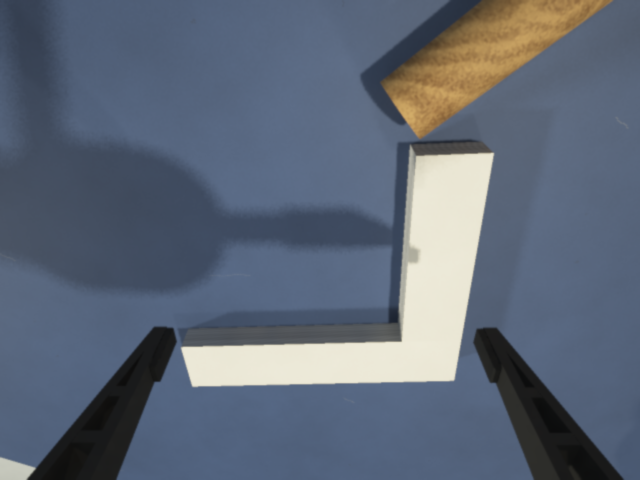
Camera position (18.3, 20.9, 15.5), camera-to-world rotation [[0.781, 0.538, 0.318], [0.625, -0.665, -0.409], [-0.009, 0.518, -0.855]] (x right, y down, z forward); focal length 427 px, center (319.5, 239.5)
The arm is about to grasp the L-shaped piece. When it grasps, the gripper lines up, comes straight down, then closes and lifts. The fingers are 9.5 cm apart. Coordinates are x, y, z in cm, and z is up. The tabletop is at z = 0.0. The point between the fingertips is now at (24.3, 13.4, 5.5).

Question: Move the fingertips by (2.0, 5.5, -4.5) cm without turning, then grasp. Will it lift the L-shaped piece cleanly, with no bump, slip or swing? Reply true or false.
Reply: true

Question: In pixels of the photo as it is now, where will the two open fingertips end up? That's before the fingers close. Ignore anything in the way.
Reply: (330, 188) and (588, 187)

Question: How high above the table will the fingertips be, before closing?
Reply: 1.0 cm
